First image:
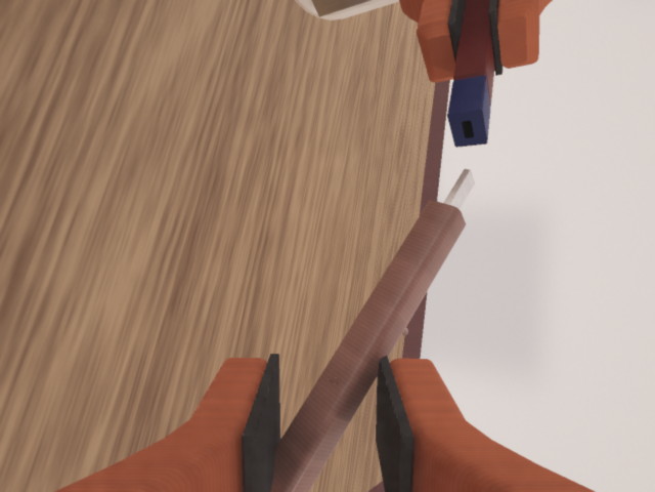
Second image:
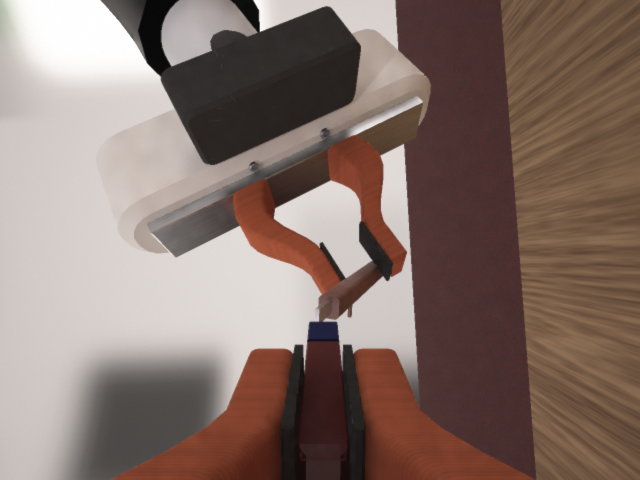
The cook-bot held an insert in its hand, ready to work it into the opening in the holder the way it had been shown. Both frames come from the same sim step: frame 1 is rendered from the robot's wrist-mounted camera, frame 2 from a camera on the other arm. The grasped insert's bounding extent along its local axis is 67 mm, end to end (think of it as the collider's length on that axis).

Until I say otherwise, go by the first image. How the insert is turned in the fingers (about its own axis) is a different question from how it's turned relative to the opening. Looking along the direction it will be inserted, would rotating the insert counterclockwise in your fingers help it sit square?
No
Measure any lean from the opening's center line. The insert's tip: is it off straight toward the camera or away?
Toward, by 7°.
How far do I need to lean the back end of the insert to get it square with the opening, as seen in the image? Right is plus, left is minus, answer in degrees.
21°
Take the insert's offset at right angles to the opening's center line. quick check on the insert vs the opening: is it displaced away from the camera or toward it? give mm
toward the camera, 1.4 mm
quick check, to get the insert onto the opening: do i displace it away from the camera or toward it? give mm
away from the camera, 1.4 mm
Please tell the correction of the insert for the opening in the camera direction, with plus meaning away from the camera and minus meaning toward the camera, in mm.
+1.4 mm
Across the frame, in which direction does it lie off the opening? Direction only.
right
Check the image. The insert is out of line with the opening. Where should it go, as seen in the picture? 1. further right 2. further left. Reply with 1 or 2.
2
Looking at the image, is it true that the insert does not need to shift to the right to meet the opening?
Yes
